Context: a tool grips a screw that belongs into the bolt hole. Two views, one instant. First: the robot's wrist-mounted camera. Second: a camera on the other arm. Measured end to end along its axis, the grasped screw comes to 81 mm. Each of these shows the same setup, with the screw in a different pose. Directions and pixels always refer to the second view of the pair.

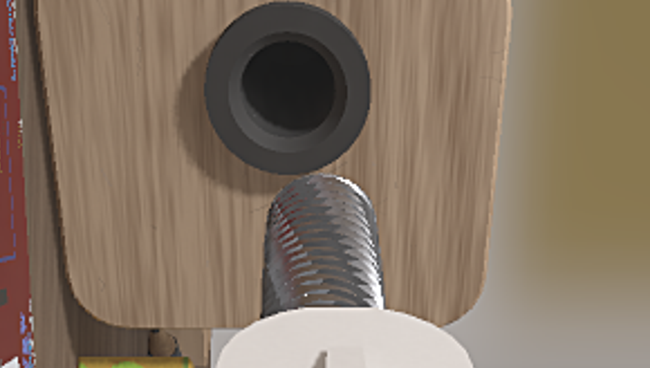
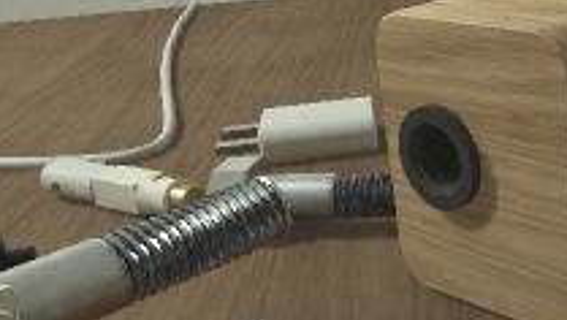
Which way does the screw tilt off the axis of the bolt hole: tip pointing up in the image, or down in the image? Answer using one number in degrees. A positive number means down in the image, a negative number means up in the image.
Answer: -1
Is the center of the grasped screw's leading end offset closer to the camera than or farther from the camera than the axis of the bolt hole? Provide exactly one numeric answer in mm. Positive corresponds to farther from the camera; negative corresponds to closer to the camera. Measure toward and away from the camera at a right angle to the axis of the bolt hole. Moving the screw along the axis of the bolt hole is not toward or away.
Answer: -4.2
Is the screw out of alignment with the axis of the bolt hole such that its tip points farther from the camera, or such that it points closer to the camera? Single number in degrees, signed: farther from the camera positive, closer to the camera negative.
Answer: 2
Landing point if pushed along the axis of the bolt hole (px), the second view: [438, 143]

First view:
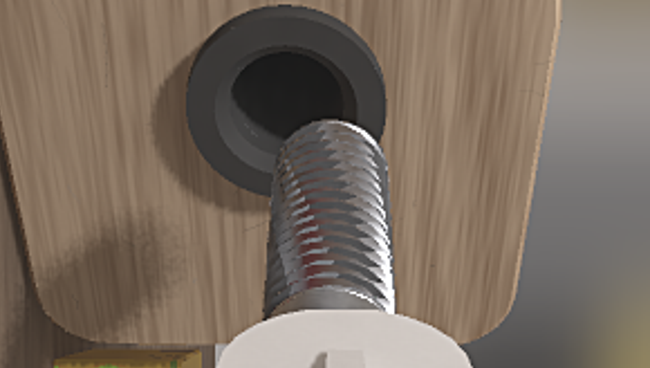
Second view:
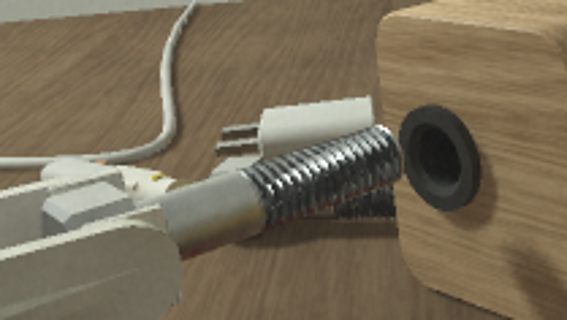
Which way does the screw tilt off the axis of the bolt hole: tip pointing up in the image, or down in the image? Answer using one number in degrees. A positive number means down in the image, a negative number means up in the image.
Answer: 1
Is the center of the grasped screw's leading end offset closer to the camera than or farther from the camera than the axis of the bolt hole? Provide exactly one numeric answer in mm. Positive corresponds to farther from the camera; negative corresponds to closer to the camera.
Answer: -2.4
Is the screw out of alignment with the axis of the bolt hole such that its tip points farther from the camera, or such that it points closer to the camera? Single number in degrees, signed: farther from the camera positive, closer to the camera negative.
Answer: -4
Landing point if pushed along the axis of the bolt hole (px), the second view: [431, 137]

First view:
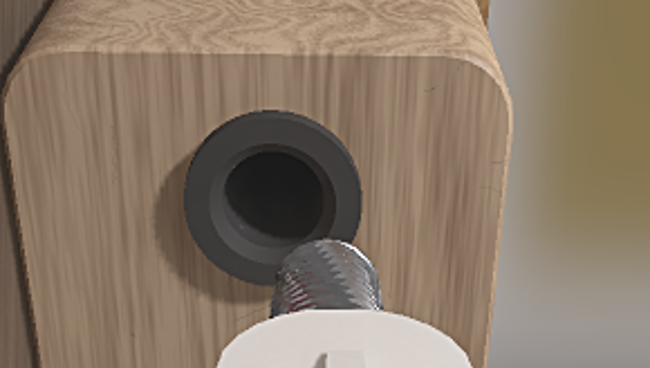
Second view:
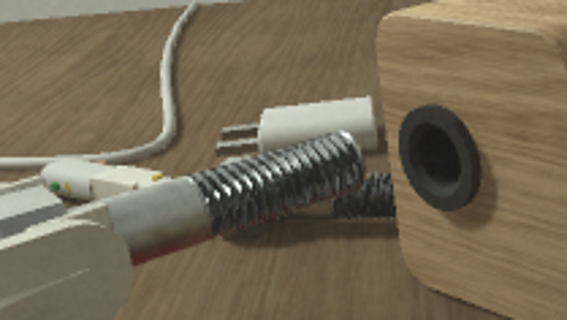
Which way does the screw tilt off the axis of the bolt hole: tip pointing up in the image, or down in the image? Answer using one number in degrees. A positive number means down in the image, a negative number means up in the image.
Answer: 3
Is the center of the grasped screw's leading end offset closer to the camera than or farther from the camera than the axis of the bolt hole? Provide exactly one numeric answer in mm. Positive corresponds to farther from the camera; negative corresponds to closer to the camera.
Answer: -4.2
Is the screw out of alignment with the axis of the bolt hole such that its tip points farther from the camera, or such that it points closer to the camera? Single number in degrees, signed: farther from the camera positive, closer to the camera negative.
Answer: -7
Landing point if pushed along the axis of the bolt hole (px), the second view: [433, 130]

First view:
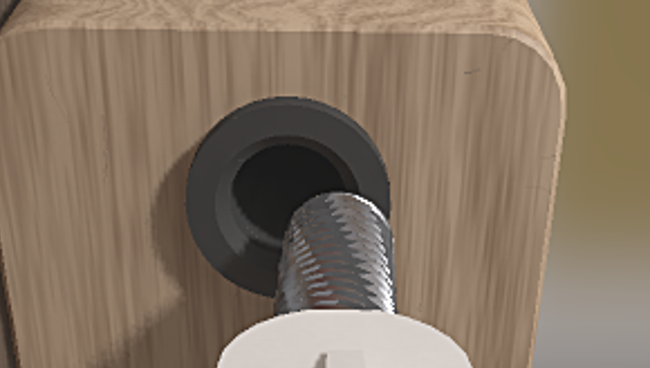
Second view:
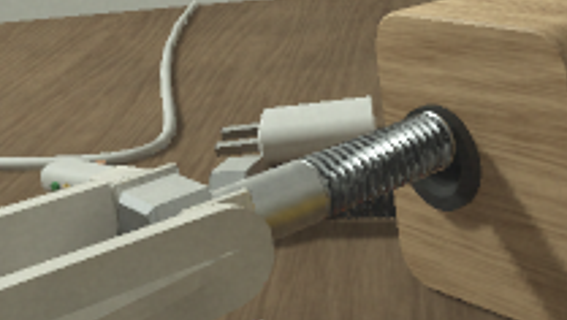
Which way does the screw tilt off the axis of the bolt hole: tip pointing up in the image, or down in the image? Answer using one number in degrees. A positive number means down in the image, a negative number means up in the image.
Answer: -1
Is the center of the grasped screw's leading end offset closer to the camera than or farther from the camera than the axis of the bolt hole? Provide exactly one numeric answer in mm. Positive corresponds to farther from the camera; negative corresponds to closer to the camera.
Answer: -6.9
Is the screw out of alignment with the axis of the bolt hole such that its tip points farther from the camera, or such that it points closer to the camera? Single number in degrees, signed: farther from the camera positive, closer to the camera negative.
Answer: -2
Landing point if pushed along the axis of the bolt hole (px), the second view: [442, 137]

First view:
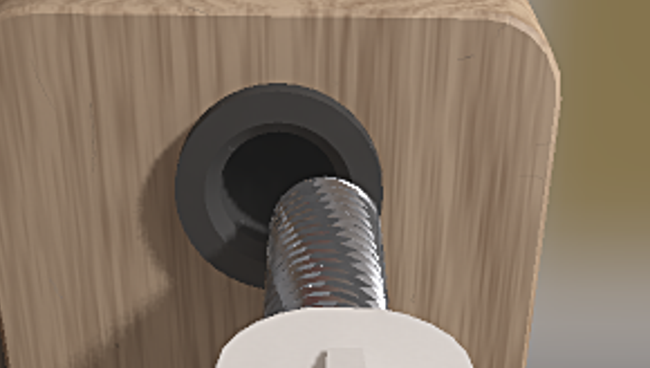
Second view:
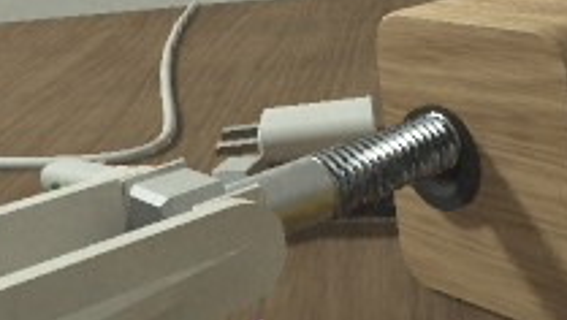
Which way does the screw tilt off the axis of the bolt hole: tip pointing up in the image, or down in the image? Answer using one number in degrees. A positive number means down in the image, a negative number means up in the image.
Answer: 0
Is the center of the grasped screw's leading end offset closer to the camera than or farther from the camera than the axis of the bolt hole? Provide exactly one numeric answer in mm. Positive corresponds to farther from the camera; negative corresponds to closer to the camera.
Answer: -6.6
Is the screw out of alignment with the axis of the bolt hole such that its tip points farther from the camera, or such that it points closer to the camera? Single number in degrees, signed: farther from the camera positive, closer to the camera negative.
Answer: 0
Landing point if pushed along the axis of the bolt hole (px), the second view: [442, 139]

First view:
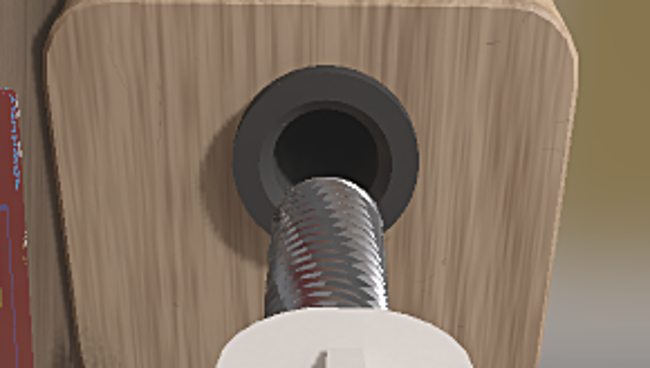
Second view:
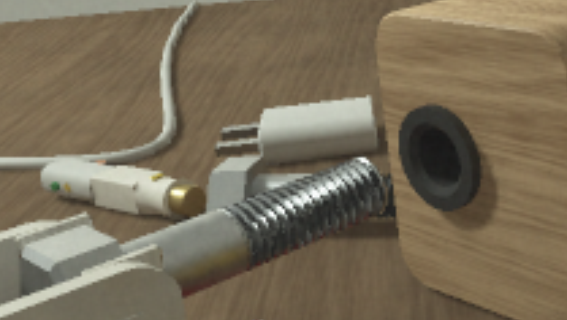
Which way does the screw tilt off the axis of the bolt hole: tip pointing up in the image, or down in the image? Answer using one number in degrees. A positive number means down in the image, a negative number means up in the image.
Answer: 0
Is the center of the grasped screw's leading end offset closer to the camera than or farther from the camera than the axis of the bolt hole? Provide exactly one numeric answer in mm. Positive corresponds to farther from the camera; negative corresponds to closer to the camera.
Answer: 0.0
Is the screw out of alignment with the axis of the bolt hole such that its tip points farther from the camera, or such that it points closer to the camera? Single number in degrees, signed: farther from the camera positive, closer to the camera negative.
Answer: 0
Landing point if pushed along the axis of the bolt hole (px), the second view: [434, 160]
